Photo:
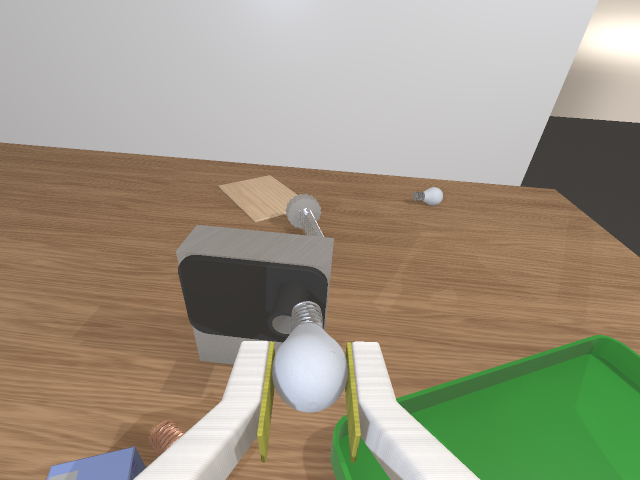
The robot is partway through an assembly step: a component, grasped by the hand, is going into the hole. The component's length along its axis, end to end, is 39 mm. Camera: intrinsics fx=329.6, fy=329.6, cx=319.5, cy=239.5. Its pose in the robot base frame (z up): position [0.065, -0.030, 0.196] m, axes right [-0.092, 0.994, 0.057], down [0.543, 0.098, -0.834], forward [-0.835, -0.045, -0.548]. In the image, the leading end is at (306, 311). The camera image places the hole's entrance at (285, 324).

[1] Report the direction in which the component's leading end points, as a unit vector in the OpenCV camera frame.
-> [-0.08, -0.52, 0.85]

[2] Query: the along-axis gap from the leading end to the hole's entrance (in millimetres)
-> 17

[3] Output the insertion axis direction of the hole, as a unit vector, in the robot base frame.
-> [-1.00, 0.00, 0.00]

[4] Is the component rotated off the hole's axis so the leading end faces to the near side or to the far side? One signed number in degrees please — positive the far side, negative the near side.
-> 4

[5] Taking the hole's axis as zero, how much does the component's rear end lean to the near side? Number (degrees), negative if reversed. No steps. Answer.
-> 4

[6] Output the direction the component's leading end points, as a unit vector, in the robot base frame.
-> [-0.98, -0.17, -0.04]

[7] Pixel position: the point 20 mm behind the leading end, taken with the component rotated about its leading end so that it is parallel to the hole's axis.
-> (299, 354)

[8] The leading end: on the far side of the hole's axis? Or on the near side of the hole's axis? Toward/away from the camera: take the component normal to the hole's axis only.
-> Near side

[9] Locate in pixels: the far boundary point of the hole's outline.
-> (283, 333)

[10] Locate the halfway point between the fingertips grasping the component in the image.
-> (310, 356)

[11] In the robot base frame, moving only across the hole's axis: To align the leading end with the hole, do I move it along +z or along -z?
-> -z

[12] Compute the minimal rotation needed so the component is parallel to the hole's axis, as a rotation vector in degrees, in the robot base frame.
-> [0, 2, -10]

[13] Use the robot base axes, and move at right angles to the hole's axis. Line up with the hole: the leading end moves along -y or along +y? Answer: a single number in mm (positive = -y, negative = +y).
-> 11

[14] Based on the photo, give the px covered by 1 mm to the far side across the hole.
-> 1.4

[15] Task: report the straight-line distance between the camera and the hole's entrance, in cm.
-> 16.5 cm

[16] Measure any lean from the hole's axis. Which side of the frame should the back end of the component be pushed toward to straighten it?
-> Left

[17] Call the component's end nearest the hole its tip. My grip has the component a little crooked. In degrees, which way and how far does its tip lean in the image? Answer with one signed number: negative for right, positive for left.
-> 9°
